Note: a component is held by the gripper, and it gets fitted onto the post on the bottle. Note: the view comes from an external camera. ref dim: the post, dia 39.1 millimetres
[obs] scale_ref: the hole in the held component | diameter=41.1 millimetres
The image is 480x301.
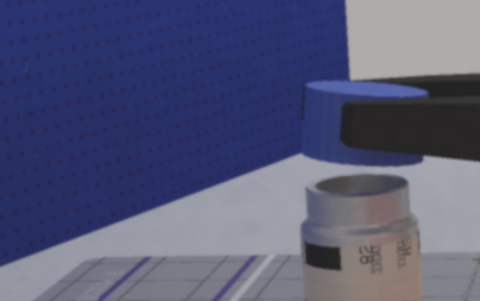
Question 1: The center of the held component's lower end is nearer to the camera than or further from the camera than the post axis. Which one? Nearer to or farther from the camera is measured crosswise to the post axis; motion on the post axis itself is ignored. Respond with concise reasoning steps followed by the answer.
Bottom at (362, 156), post at (357, 183)
Gap along the axis ≈ 12.0 mm
Pushed straight on, it lands at (364, 188)
Its miss has a component of 5.2 px nearer to the camera
Scale that way ≈ 0.57 px/mm
Offset = 5.2 / 0.57 = 9.1 mm
Answer: Nearer
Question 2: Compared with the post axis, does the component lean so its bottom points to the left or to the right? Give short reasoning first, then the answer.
Bottom at (362, 156)
20 mm back along its center line: (366, 103)
If it were straight, that would be at (359, 103)
The difference has a component of 6.5 px to the right
At about 2.72 px/mm, that's 6.5 / 2.72 = 2.4 mm
Its back end leans asin(2.4 / 20) = 7° that way, so its bottom points to the left
Answer: Left
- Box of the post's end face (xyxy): [307, 173, 406, 194]
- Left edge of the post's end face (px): (307, 186)
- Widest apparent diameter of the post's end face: 99 px
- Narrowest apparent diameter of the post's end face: 21 px
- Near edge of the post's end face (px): (357, 194)
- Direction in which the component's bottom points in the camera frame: [-0.07, 0.99, 0.14]
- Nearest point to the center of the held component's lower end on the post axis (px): (355, 152)
